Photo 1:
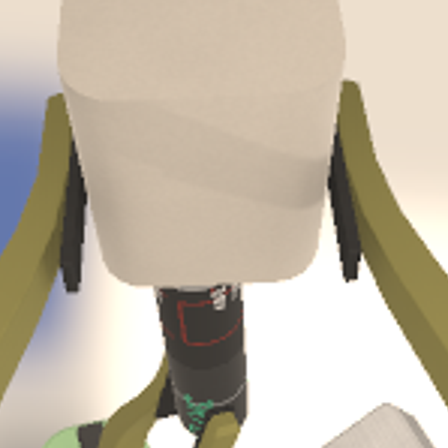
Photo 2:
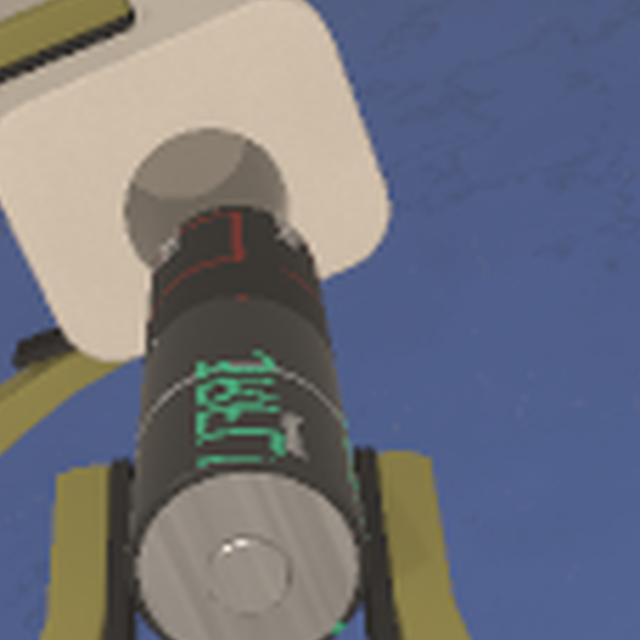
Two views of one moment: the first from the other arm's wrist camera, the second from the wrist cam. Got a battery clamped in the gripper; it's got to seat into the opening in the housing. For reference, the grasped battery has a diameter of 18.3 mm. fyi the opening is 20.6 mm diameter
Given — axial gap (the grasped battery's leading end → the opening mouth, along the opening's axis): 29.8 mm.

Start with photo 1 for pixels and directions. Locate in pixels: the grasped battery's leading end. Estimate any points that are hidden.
(194, 256)
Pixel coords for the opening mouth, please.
(187, 169)
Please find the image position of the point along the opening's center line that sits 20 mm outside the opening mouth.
(191, 231)
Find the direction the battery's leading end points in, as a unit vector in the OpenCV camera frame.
[-0.08, -0.66, -0.74]
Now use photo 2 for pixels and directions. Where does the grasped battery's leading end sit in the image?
(234, 286)
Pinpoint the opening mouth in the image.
(207, 211)
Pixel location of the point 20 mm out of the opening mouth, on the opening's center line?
(224, 261)
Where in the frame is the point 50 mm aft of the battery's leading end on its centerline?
(243, 485)
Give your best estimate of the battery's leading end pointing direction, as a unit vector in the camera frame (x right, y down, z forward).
[0.01, -0.50, 0.87]
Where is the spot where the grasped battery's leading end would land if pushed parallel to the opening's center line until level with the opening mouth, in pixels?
(207, 209)
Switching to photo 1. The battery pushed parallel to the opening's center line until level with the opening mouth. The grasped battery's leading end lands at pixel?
(188, 168)
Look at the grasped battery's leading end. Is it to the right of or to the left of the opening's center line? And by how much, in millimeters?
0 mm
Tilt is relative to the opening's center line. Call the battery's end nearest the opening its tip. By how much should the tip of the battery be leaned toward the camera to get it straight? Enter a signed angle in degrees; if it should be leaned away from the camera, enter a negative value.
5°
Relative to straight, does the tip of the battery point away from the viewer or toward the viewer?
away
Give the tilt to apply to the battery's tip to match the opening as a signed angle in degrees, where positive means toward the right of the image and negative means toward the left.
+2°
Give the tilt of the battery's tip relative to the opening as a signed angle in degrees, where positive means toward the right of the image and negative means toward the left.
-2°
